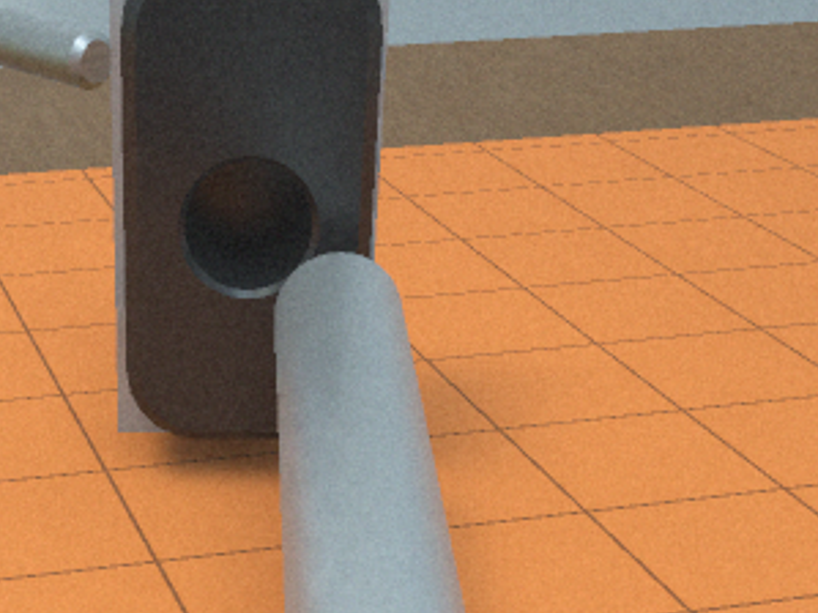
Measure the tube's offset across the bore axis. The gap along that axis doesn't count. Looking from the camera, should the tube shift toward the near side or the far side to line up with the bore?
Near side
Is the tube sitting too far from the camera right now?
Yes
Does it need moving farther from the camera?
No.
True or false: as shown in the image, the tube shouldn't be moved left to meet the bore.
False
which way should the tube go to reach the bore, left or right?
left
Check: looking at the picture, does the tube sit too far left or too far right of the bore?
Too far right
